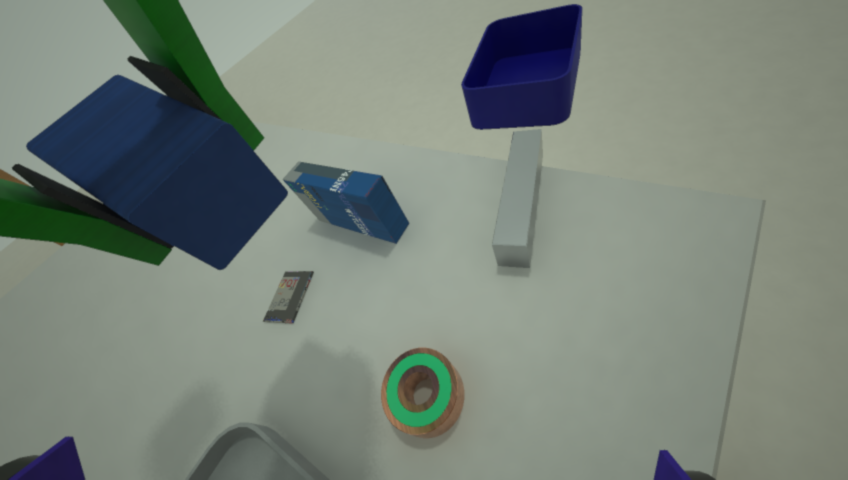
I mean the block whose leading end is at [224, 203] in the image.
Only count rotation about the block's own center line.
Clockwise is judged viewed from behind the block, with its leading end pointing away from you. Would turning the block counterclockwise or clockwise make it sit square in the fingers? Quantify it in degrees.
4° clockwise
